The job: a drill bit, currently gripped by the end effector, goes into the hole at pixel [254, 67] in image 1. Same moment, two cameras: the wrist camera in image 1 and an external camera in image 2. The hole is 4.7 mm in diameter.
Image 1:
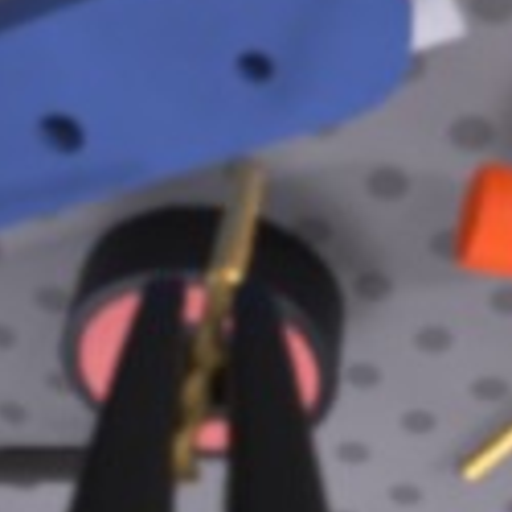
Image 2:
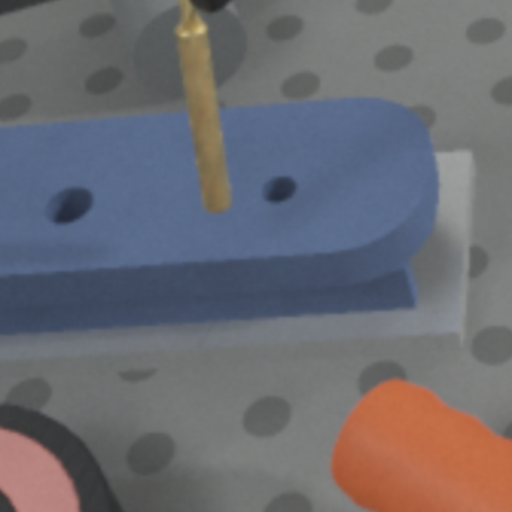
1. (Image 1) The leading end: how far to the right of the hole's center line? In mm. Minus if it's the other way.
1.7
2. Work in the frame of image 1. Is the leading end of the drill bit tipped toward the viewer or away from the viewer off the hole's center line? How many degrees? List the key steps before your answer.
If it were straight, the drill bit would be seen about 41° from end-on
It's seen about 28° from end-on
Its back end leans 41 - 28 = 13° toward the viewer, so its leading end points away from the viewer
Answer: 13° away
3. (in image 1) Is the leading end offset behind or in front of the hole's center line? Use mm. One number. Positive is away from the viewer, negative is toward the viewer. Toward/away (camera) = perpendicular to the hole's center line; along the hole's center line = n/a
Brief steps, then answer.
Image 1: leading end at [248, 175], hole at [254, 67]
Image 2: leading end at [217, 206], hole at [279, 189]
Let g be the gap along the axis, d the offset away from image 1's camera, and s the offset to the right in image 1
s ≈ 1.7 mm
In image 1 it looks 13.1 mm out along the axis: 0.59 g + 0.81 d - 0.01 s = 13.1
In image 2 it looks 0.5 mm out along the axis: 0.73 g - 0.39 d - 0.57 s = 0.5
Solving: g = 7.7 mm, d = 10.6 mm
Answer: 10.6
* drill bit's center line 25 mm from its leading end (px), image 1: [224, 283]
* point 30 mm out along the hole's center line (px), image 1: [222, 233]
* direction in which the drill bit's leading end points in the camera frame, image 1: [0.15, -0.52, 0.84]
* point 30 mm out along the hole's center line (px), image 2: [218, 14]
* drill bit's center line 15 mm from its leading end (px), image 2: [201, 103]
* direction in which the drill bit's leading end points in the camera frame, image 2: [0.04, 0.86, 0.51]
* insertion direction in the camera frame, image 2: [0.16, 0.74, 0.65]
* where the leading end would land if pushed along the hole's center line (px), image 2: [233, 247]
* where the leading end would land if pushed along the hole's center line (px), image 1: [255, 136]
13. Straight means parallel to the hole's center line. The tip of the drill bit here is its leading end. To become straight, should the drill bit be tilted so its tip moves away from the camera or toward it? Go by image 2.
It should be tilted so its tip moves away from the camera.
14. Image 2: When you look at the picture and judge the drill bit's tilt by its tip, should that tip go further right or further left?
The tip should go further right.
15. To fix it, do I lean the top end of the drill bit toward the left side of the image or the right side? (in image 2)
Left side
